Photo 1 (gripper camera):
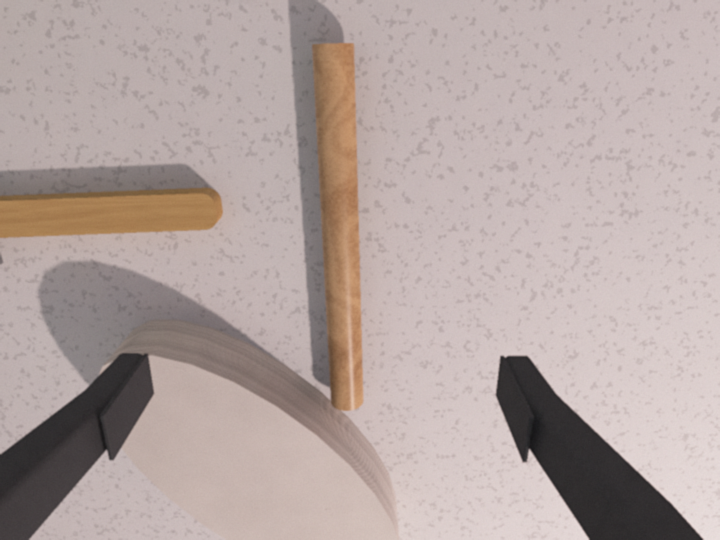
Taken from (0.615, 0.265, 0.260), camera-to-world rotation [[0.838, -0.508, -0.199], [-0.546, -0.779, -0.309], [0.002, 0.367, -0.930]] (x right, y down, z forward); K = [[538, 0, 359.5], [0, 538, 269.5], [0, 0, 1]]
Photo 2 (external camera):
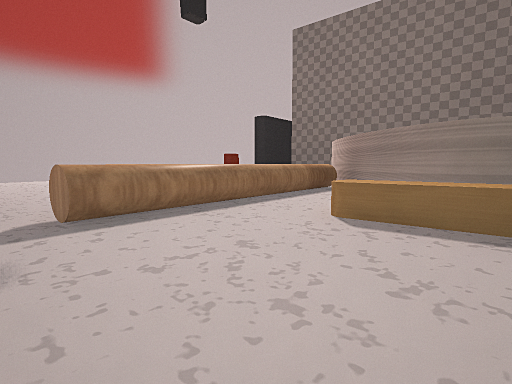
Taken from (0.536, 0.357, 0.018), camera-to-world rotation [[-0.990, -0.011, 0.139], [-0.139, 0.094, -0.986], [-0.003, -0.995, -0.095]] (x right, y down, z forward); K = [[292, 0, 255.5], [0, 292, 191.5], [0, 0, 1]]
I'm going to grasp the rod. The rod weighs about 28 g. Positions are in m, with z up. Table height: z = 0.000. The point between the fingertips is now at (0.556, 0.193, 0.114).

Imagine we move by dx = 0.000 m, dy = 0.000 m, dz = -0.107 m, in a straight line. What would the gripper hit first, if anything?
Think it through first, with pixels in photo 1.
Path of the gripper's tip: (324, 374) to (337, 257)
Height above the table: 0.114 m to 0.007 m
Nothing is in the way.
Answer: Nothing
